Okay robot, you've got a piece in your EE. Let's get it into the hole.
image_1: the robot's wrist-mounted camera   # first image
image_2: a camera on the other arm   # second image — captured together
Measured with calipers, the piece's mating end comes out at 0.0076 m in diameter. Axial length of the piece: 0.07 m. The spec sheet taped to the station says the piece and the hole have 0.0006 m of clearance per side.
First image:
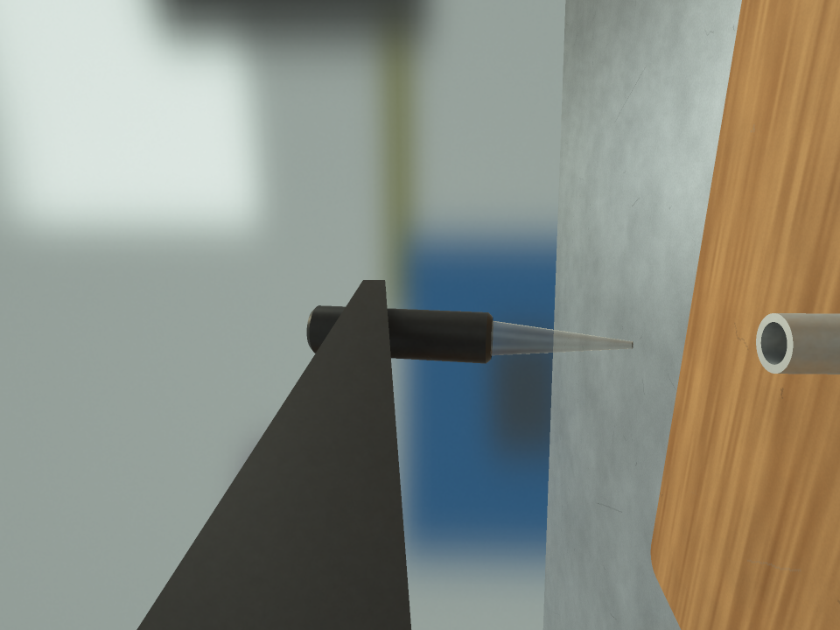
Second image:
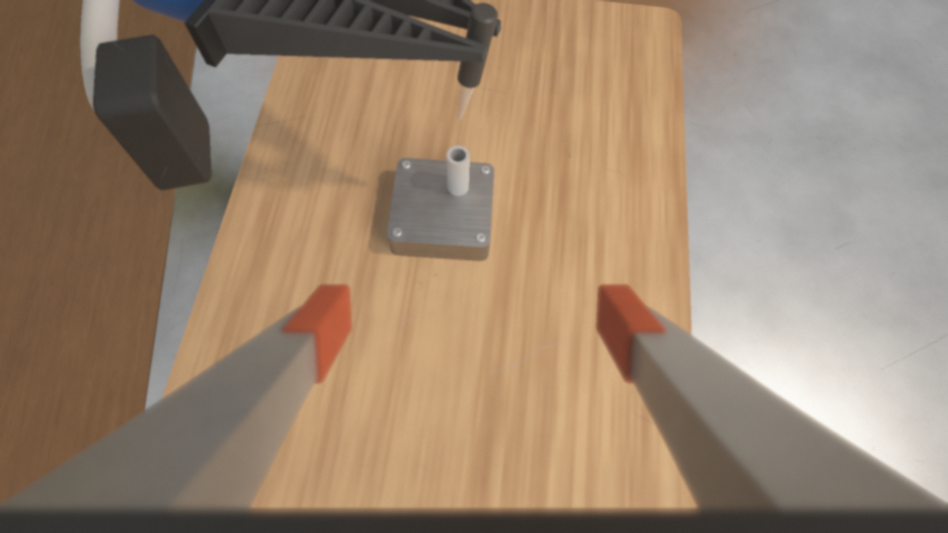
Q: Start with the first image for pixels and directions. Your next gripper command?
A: Tilt the piece's tail end 2° toward the bottom of the picture and 8° toward the viewer, pivoting on its tip. Shift the piece 0.6 mm toward the top of the picture. Then guide it straight in.
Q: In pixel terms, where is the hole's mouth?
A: (773, 343)
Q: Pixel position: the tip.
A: (632, 345)
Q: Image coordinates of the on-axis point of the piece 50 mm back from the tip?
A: (397, 333)
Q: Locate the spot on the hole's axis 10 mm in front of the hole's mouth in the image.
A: (723, 342)
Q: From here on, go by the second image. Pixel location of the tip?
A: (459, 120)
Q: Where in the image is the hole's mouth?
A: (458, 155)
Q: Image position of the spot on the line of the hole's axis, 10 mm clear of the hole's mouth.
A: (458, 143)
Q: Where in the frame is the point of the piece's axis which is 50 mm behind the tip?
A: (476, 46)
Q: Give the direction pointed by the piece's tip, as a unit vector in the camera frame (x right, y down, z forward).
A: [-0.17, 0.43, 0.89]
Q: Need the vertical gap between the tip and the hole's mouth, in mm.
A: 28.4 mm
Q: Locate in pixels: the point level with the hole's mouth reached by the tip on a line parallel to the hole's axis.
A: (458, 153)
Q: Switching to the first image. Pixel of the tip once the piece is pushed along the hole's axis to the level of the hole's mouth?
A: (772, 346)
